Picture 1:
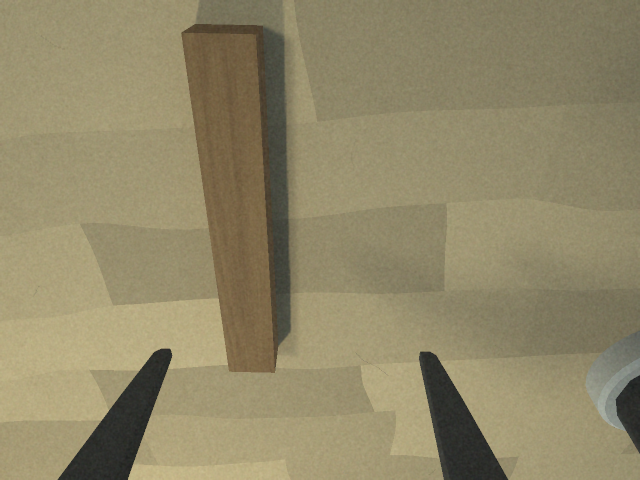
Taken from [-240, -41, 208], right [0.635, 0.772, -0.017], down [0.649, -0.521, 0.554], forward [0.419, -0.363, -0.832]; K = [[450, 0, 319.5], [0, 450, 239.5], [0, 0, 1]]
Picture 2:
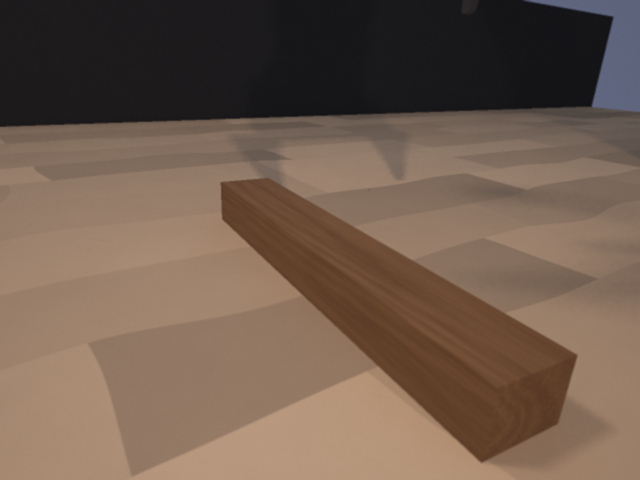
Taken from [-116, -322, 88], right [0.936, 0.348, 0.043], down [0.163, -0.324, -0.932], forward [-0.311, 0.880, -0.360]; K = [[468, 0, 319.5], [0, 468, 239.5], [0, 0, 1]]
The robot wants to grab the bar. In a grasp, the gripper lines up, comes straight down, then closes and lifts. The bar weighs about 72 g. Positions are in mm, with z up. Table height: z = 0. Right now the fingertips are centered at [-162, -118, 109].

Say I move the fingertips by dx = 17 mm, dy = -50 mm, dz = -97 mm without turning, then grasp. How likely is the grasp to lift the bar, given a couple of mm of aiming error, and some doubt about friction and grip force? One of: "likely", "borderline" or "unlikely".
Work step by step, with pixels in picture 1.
Open fingertips: [187, 274] and [329, 275]
Their height above the table: 12 mm
Way in: clear.
The fingers overlap it by 10 mm from their tips.
Width at the pads: 28 mm
Once gripped, the pads press on it head-on.
Weight: about 72 g
Center of mass: [242, 231], 28 mm horizontally from the middle of where it's gripped
The pads can hold that.
Answer: likely
